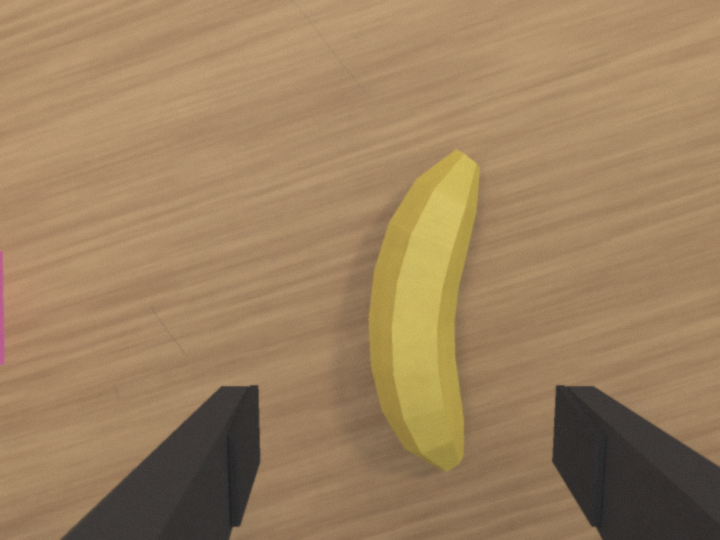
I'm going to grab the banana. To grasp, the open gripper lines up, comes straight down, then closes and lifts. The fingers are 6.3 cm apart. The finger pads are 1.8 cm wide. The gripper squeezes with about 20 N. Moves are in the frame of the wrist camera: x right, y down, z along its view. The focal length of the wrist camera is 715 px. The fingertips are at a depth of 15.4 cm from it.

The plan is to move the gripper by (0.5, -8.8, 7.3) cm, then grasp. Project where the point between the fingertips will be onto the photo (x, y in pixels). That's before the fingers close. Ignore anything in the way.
(408, 97)

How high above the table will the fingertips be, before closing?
1.4 cm

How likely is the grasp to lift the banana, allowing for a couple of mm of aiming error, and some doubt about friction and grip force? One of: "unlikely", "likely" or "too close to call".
unlikely
